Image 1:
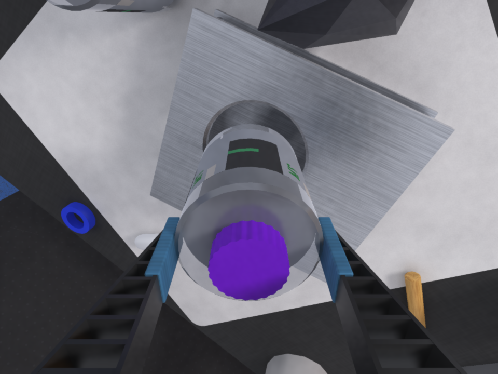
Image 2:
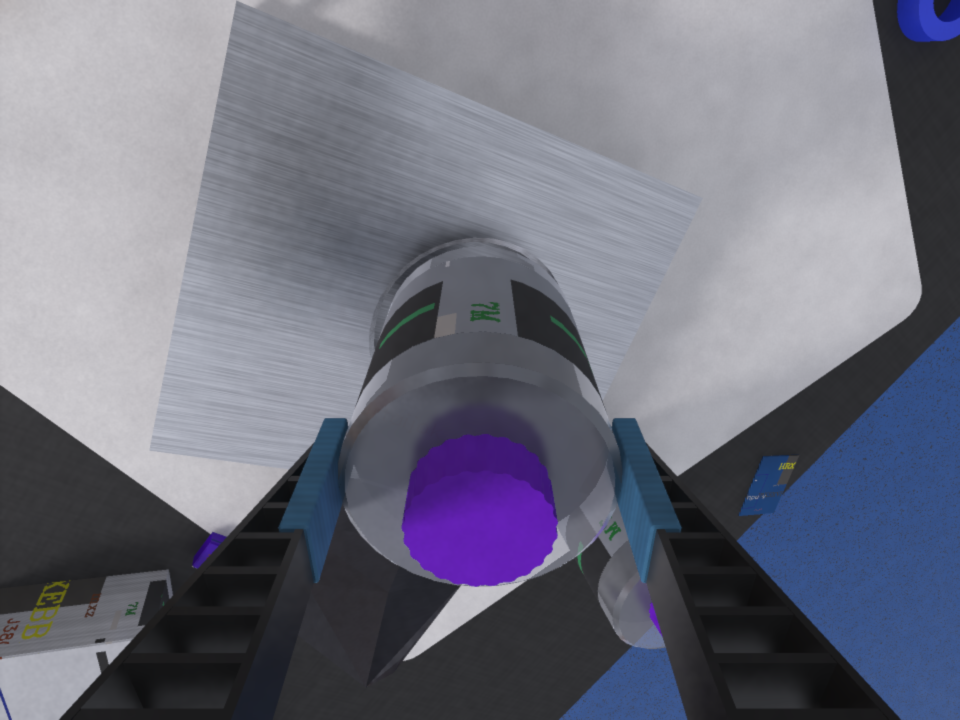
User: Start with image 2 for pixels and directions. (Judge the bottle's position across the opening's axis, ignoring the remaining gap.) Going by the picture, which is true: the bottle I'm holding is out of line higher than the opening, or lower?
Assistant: higher

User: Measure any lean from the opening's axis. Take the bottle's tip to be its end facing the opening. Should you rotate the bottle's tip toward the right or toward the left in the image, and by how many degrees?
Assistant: Toward the left, 16°

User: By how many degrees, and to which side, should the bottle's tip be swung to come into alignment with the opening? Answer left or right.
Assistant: 16 degrees, left
